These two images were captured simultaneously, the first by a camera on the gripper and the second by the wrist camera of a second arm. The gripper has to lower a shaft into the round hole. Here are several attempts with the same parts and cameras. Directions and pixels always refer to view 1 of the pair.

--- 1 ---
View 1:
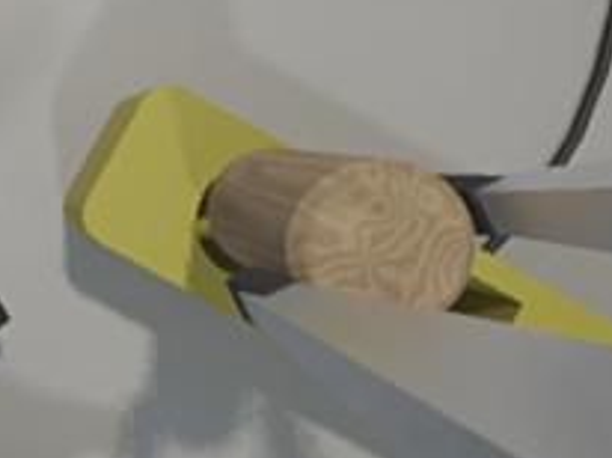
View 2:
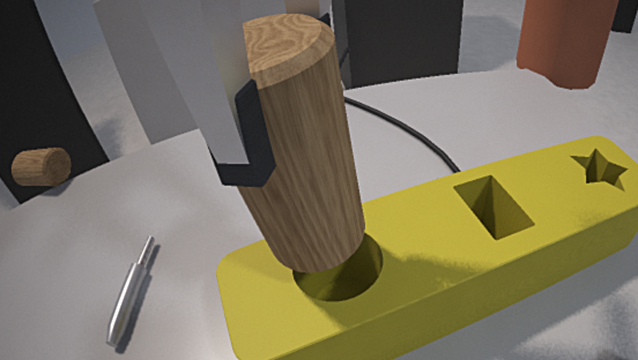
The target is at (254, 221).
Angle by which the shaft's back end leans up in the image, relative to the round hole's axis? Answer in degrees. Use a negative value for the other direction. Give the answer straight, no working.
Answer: -3.4

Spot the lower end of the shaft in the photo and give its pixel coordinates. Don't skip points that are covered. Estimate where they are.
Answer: (268, 208)

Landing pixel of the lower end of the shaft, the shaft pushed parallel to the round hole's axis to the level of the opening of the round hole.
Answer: (249, 204)

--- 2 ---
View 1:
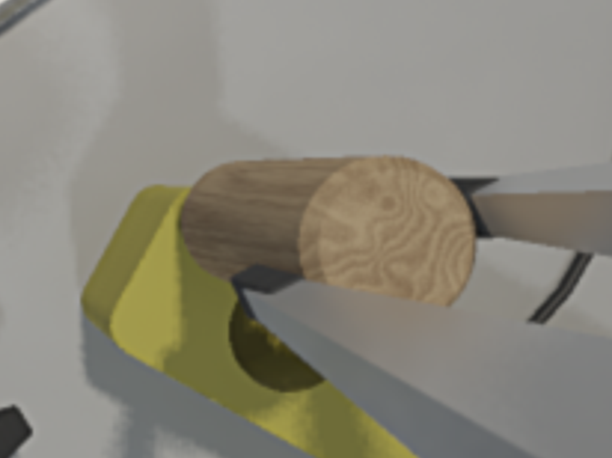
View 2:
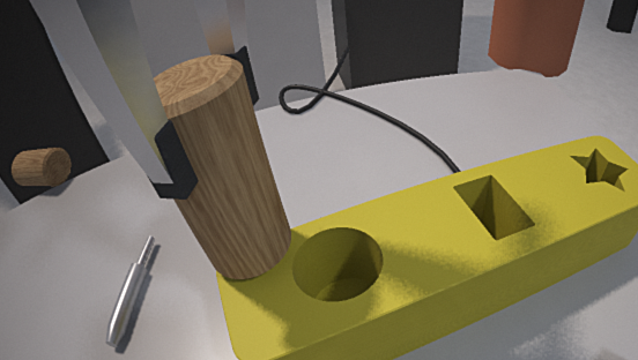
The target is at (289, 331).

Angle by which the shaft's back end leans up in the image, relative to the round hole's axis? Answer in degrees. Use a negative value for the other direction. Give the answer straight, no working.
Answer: 0.0

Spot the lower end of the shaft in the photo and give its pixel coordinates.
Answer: (238, 221)

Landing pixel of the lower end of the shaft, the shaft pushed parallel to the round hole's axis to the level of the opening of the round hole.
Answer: (234, 220)

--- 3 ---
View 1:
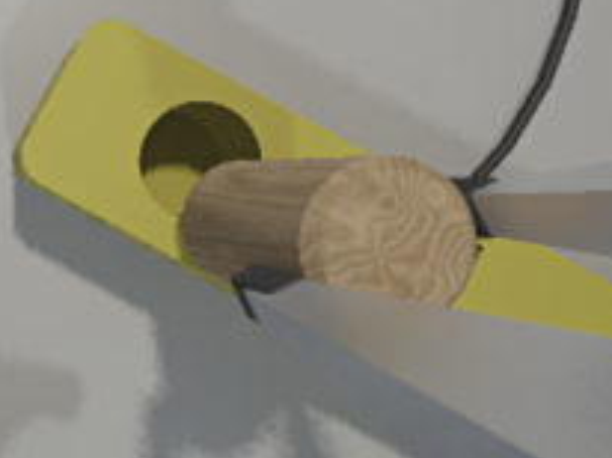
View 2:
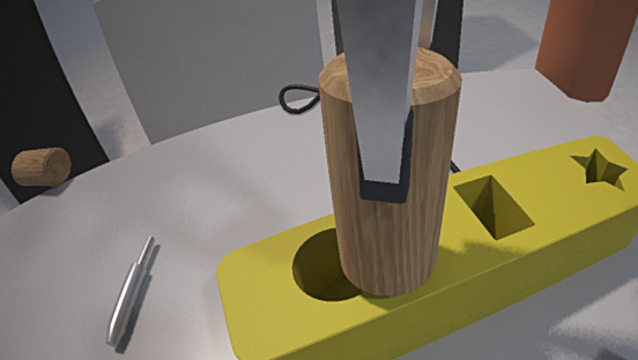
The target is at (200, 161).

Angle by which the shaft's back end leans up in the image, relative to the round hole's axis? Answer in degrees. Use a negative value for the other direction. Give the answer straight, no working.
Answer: -0.2

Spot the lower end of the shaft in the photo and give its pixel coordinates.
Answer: (238, 221)

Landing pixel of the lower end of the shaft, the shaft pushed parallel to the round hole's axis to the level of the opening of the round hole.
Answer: (235, 220)

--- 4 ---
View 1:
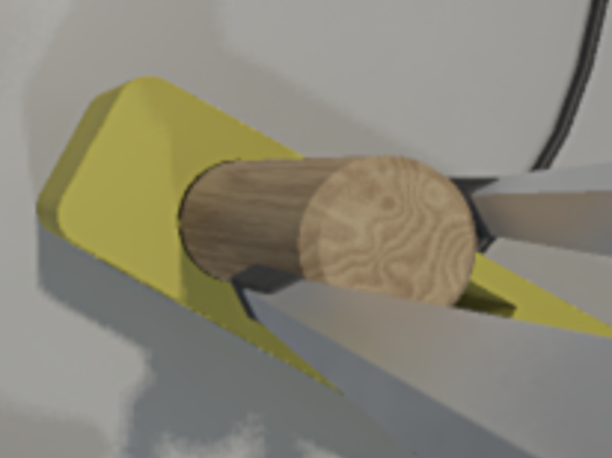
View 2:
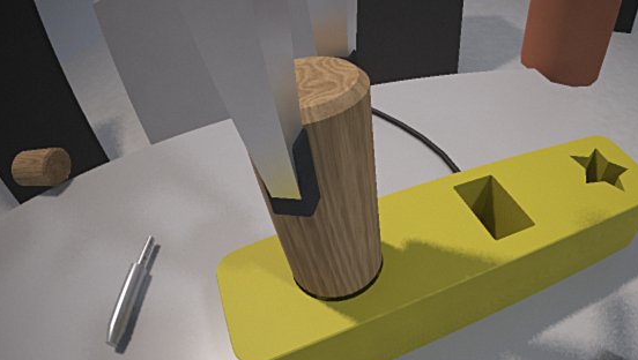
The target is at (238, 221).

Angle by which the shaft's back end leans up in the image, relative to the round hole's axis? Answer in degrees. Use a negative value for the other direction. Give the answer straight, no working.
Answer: 0.0

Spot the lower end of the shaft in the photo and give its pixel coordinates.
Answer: (238, 221)

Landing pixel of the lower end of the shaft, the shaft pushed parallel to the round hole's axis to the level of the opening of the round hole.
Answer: (238, 221)

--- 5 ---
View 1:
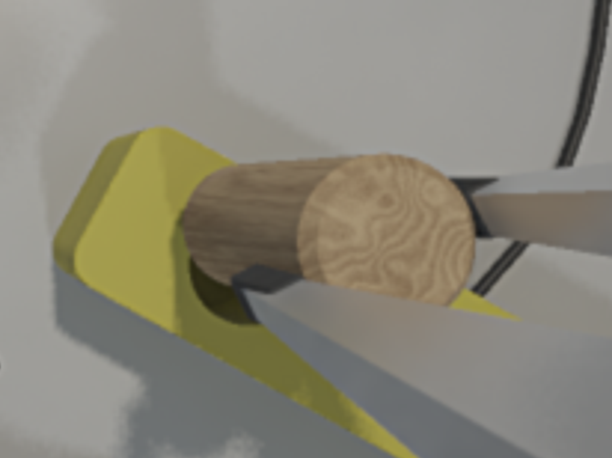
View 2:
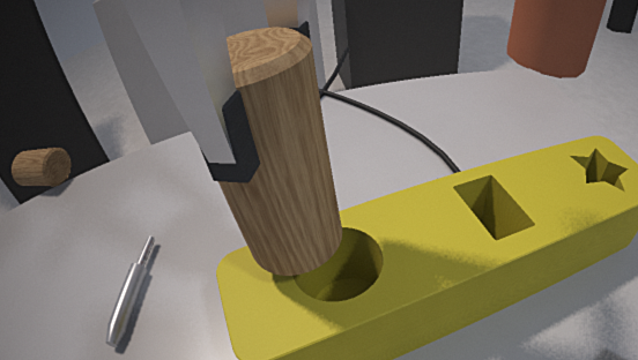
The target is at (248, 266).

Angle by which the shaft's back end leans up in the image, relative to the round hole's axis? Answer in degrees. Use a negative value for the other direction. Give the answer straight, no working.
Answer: 0.0

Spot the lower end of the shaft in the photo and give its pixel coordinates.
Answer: (240, 224)

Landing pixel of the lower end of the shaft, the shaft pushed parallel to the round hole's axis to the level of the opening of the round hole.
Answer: (227, 223)

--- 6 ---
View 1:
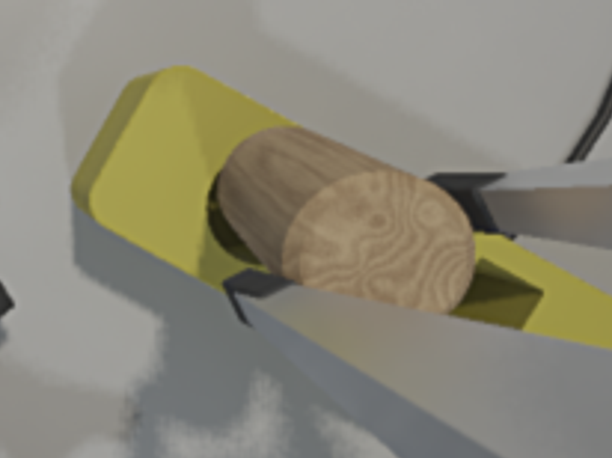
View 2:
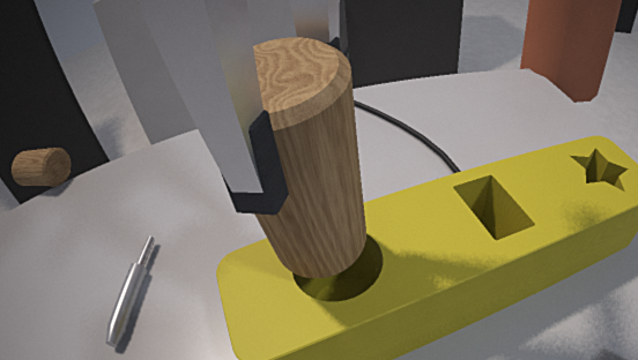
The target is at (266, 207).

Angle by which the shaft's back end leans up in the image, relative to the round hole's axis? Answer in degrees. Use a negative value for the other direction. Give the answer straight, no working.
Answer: -8.5

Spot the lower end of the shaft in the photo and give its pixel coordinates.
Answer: (280, 185)

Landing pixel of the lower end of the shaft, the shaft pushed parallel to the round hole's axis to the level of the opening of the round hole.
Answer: (269, 183)
